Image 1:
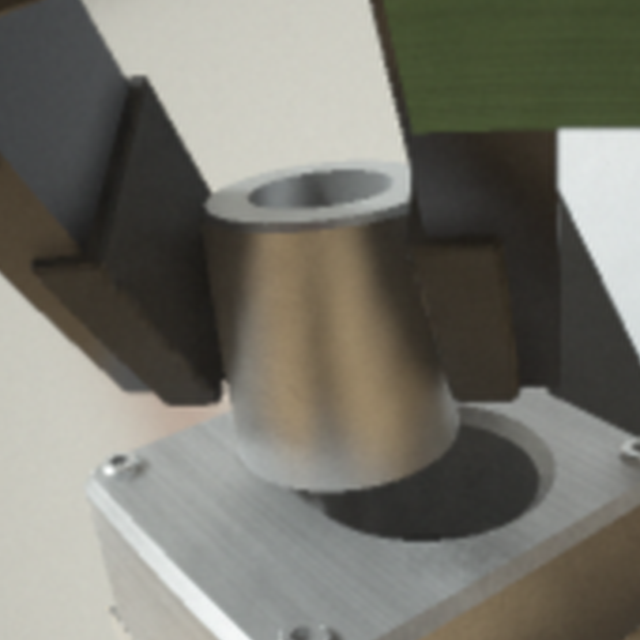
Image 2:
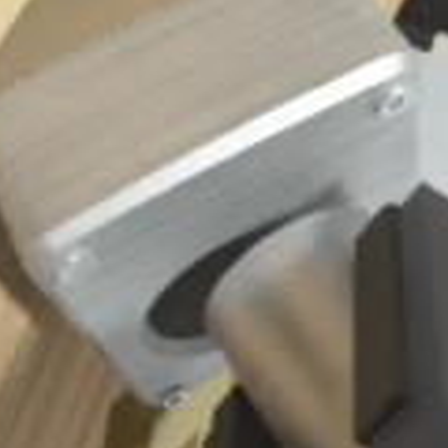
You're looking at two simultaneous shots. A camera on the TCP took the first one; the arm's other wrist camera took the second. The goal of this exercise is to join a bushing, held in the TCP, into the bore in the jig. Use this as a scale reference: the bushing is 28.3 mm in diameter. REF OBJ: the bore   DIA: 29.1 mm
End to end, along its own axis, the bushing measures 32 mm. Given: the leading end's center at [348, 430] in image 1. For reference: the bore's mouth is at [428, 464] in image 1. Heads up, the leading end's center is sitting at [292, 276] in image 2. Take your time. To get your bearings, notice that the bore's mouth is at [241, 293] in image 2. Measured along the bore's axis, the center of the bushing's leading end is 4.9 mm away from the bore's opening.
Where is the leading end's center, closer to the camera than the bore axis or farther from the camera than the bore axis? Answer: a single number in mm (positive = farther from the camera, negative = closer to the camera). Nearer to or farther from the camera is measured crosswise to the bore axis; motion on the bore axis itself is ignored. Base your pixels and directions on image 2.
-6.7

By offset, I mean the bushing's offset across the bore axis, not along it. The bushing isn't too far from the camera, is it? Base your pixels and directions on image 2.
No, it isn't.

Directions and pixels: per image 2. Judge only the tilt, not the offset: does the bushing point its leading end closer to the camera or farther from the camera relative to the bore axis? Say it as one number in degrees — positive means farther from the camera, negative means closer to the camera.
1

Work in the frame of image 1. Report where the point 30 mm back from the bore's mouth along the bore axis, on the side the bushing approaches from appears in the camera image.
[423, 243]

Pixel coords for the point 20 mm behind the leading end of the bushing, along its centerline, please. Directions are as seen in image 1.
[330, 283]

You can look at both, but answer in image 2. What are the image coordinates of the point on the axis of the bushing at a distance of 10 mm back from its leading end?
[329, 330]

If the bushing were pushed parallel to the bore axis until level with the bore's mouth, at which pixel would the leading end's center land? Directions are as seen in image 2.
[276, 249]

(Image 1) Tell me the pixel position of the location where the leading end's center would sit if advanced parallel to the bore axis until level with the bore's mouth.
[350, 463]
